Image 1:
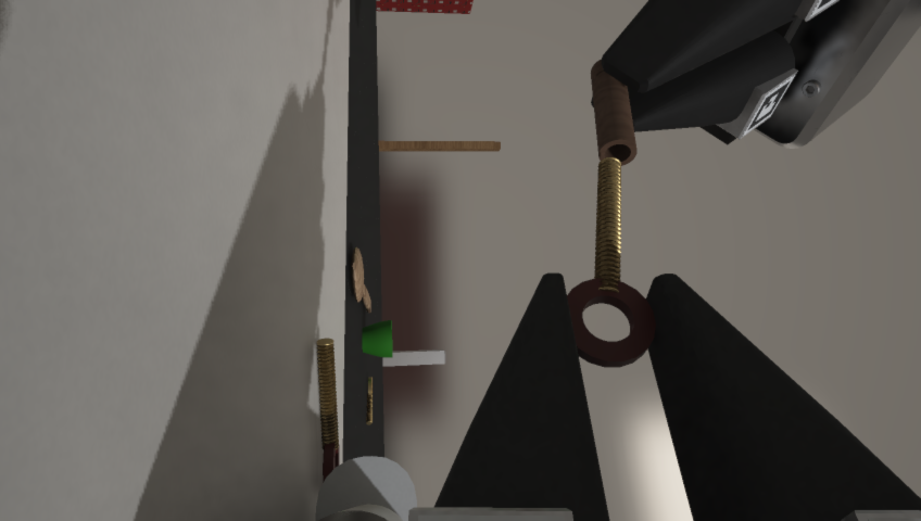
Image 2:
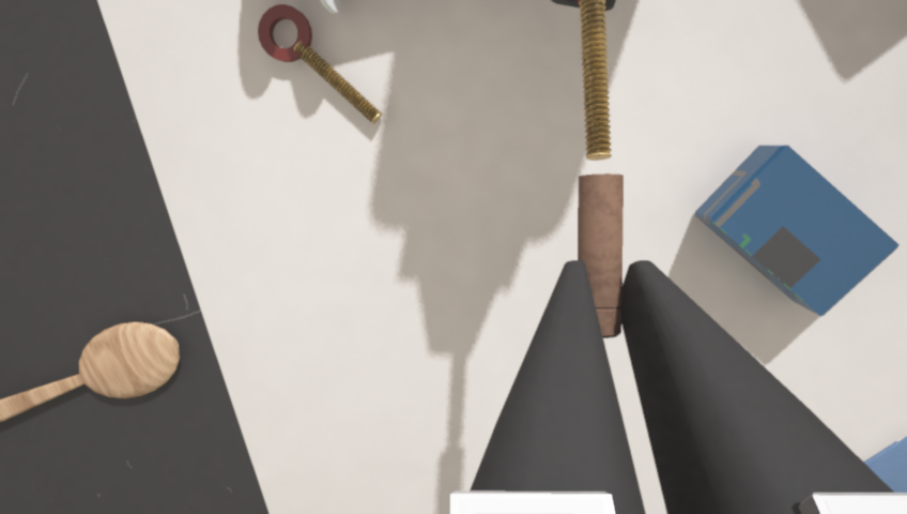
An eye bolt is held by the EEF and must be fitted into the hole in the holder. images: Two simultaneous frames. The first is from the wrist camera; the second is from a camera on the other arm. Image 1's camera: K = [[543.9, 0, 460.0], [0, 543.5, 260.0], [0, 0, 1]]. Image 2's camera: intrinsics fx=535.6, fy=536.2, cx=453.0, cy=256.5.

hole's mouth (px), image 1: (617, 153)
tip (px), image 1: (609, 164)
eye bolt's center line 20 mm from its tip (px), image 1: (608, 237)
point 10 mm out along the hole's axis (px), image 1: (621, 186)
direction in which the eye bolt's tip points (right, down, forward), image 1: [0.16, -0.83, 0.54]
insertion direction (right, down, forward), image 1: [0.07, -0.82, 0.57]
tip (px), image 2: (598, 158)
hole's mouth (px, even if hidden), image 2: (600, 176)
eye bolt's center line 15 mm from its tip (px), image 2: (595, 81)
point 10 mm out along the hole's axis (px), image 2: (601, 122)
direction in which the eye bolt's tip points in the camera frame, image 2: [0.03, 1.00, -0.04]
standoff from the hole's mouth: 3.6 mm
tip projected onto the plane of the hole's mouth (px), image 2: (598, 177)
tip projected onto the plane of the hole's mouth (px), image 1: (608, 152)
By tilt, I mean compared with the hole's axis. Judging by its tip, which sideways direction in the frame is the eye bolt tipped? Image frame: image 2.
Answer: Right
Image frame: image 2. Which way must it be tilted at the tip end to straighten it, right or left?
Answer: left
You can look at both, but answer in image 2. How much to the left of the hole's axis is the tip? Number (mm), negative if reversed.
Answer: 0.4
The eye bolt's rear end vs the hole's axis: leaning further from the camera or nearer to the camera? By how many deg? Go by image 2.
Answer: 4° further
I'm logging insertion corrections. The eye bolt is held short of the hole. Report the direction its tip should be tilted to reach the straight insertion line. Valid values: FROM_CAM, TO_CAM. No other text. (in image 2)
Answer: FROM_CAM
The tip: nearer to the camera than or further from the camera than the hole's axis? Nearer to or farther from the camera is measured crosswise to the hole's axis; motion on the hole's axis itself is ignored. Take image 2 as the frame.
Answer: further
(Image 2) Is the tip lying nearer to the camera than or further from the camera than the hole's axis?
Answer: further
